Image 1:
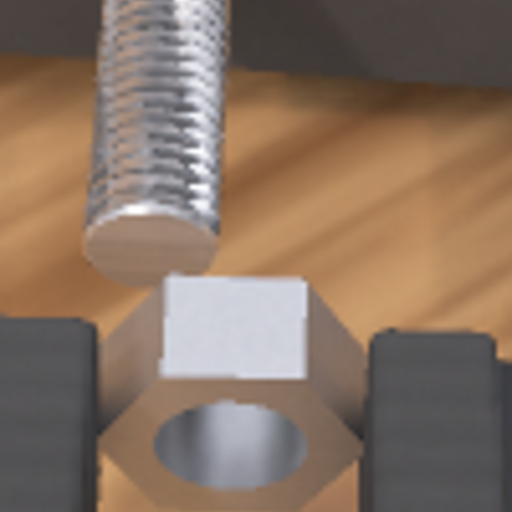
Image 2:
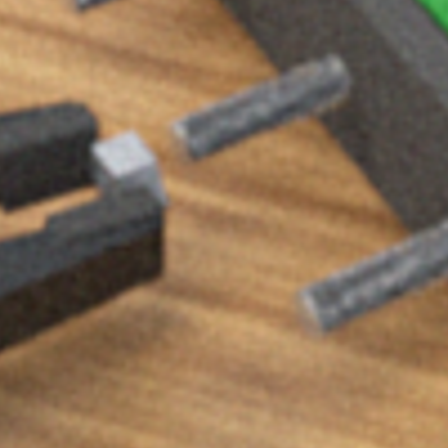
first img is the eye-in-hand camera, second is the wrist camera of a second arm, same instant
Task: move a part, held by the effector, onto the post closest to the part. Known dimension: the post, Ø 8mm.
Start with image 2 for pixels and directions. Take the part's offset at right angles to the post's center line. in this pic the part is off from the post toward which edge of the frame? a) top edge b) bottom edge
b

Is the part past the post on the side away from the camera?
No
